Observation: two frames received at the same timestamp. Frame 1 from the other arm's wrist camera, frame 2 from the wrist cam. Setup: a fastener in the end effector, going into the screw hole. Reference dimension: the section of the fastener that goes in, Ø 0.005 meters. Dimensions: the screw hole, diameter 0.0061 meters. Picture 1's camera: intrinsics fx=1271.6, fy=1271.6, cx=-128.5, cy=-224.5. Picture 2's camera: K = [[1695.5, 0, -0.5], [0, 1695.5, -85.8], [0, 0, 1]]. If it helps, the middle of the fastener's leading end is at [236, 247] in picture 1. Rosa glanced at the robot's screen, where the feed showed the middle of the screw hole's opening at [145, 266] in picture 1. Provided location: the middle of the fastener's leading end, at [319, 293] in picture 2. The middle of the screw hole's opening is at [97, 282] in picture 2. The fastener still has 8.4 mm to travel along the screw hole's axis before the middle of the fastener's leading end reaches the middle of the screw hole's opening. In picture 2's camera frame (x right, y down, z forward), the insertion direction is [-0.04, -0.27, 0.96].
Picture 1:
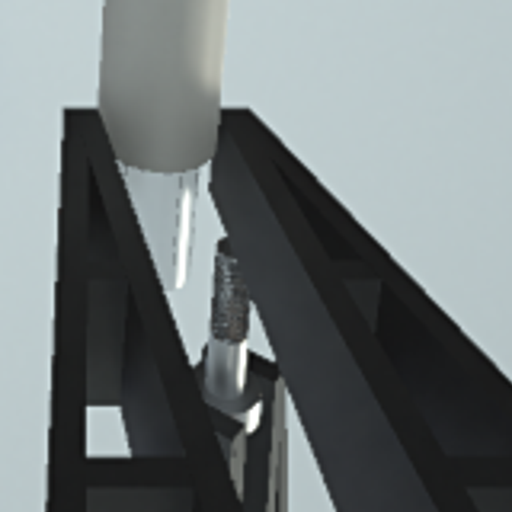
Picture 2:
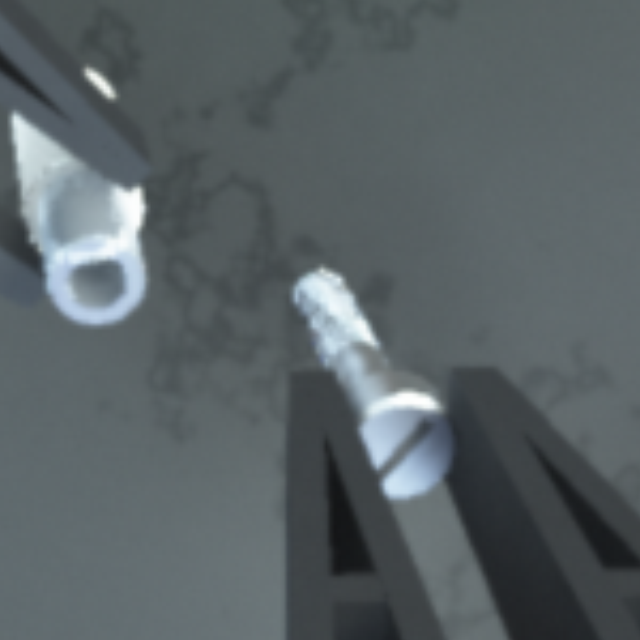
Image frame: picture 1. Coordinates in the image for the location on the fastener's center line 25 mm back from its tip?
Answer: [222, 403]
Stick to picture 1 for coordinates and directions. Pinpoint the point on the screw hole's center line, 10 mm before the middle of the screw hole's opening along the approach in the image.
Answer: [140, 338]
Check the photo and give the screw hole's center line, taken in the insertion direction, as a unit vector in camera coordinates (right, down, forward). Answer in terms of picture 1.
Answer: [0.00, -0.96, -0.29]
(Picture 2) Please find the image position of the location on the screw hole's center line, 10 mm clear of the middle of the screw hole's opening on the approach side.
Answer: [107, 333]
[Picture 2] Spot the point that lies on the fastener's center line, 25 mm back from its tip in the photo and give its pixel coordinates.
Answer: [398, 442]
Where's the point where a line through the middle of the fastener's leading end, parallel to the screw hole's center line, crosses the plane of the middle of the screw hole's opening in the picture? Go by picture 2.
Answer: [300, 253]
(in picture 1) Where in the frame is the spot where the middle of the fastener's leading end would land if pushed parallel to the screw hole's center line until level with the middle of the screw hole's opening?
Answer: [241, 190]
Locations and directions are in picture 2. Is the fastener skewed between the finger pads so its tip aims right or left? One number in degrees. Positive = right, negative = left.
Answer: -4.1
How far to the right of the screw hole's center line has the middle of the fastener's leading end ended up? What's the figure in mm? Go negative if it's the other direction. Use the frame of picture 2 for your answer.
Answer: 20
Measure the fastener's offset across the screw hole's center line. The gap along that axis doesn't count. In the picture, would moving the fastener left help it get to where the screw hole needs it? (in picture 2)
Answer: Yes
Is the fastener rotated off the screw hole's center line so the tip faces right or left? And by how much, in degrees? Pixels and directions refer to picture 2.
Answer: left, 2.1 degrees
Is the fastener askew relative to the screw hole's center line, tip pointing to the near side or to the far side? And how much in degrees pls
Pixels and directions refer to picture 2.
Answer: near side, 0.8 degrees
